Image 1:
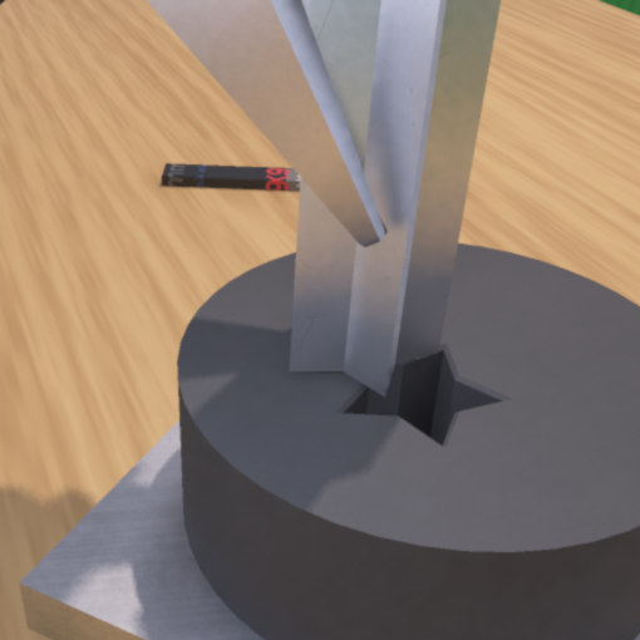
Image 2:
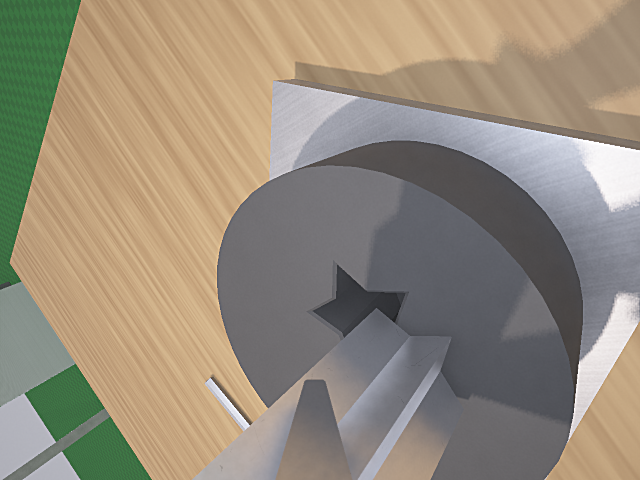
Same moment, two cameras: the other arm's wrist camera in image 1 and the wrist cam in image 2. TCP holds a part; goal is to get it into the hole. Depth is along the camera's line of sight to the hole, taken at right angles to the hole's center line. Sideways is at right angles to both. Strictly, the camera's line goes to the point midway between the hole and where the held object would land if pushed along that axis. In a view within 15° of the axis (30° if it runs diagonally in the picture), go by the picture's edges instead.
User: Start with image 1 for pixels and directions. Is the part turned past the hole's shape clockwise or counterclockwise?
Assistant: counterclockwise
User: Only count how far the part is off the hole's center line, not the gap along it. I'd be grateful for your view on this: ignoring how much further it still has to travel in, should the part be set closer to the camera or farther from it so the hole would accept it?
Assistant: closer
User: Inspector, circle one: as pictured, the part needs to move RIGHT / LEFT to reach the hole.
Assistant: Right
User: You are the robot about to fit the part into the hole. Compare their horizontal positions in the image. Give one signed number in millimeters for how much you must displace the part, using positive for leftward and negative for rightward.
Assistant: -15.2 mm
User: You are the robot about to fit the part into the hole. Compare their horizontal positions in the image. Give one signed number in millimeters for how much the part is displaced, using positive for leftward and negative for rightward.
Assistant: +15.2 mm
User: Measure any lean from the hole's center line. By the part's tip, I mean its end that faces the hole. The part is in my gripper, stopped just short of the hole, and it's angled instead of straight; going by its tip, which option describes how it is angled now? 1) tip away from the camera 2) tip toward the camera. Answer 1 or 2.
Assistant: 1
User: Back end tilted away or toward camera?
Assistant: toward
